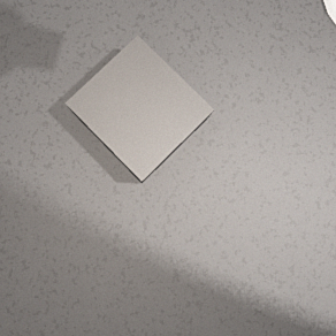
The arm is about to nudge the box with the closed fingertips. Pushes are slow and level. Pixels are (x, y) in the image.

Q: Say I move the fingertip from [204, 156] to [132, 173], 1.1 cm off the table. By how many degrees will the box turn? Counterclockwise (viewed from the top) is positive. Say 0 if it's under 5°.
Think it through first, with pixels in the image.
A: In the image, it goes mostly left.
The center of mass is at [139, 112].
The push's line passes below the center of mass.
Pushing left, below the center of mass, turns it clockwise.
Answer: -25
